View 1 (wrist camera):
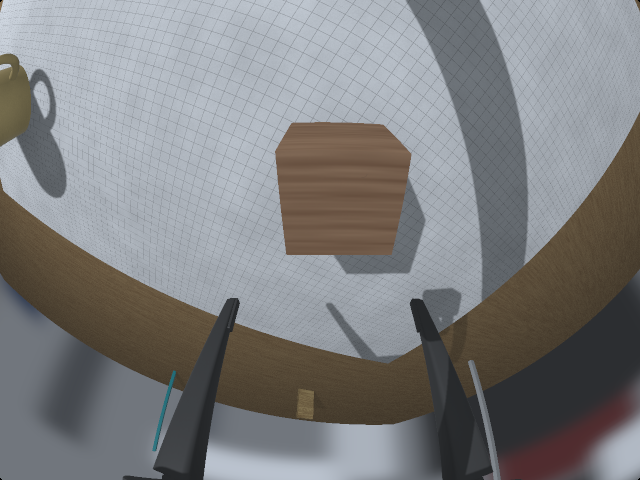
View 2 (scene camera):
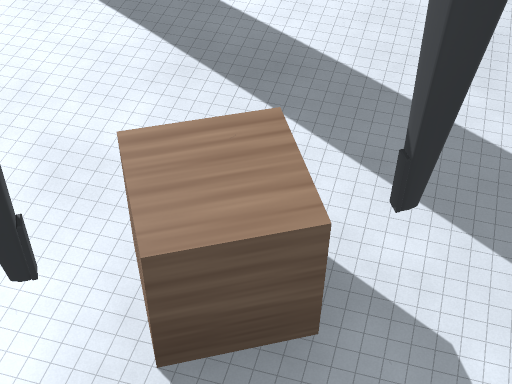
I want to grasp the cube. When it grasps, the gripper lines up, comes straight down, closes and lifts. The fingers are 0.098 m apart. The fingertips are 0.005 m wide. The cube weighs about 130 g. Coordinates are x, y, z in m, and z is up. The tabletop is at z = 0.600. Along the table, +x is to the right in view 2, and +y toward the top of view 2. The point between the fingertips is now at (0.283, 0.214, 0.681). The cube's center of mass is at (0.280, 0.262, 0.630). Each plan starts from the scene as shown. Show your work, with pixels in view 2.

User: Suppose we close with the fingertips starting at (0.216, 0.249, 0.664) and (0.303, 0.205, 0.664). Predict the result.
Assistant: Open fingertips: (14, 192) and (295, 305)
Their height above the table: 0.064 m
Way in: clear.
Between the pads: nothing. They close 0.004 m short of it.
Answer: The fingers miss it, and close on air.

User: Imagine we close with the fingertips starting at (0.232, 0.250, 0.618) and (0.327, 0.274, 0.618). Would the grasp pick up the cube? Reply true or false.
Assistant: Open fingertips: (89, 282) and (345, 233)
Their height above the table: 0.018 m
Way in: clear.
The fingers overlap it by 0.043 m from their tips.
Width at the pads: 0.059 m
Once gripped, the pads press on it head-on.
Weight: about 130 g
Center of mass: (219, 235), 0.001 m horizontally from the middle of where it's gripped
The pads can hold that.
Answer: true

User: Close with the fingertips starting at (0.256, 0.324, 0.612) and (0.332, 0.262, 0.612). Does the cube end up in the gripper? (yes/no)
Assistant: Open fingertips: (171, 155) and (359, 266)
Their height above the table: 0.012 m
Way in: clear.
The fingers overlap it by 0.048 m from their tips.
They meet a corner or a slope.
That's too steep for friction to hold.
Answer: no
